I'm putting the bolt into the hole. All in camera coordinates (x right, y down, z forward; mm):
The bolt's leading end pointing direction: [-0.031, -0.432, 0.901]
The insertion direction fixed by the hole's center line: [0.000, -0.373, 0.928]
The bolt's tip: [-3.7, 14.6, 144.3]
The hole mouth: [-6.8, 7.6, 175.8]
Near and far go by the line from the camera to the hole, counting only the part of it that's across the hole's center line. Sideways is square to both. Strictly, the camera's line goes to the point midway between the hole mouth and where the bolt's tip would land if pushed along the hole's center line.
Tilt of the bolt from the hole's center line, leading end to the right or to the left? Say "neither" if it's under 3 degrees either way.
neither

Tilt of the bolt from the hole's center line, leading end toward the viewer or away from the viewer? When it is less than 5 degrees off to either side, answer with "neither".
neither

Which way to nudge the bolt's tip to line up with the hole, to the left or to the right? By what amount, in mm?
Left, 3 mm

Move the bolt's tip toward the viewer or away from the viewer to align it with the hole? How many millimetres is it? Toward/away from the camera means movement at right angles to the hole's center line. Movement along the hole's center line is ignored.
Away, 5 mm
